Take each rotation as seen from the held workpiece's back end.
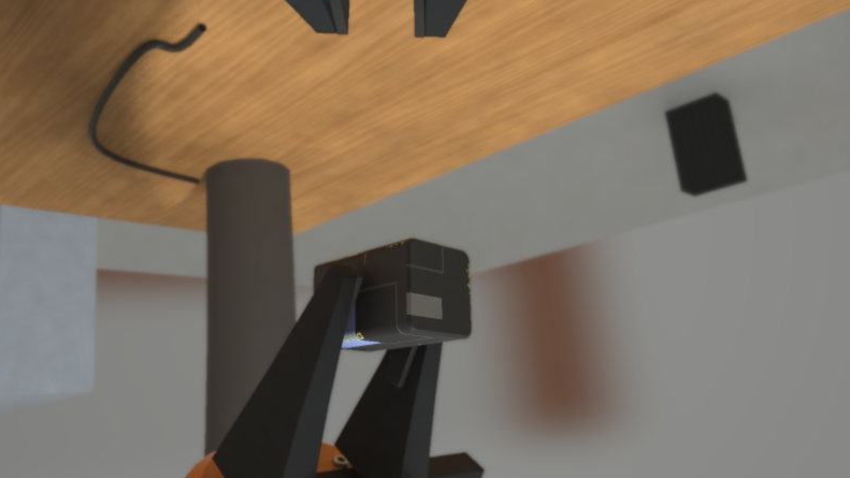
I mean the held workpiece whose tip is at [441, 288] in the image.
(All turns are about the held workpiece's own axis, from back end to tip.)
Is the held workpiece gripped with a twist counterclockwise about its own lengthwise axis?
yes

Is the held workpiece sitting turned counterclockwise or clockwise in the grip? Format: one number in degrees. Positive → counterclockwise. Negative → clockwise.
4
